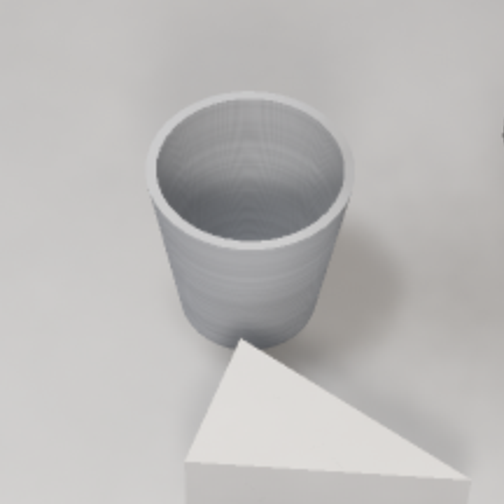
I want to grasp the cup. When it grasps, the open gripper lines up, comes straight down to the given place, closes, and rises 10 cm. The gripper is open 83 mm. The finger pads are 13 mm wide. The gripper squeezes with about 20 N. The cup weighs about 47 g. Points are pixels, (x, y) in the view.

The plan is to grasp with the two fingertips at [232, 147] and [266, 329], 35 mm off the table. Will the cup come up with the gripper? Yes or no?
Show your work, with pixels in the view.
Way in: clear.
The fingers overlap it by 37 mm from their tips.
Width at the pads: 69 mm
Once gripped, the pads press on it head-on.
Weight: about 47 g
Center of mass: [249, 238], 0 mm horizontally from the middle of where it's gripped
The pads can hold that.
Answer: Yes
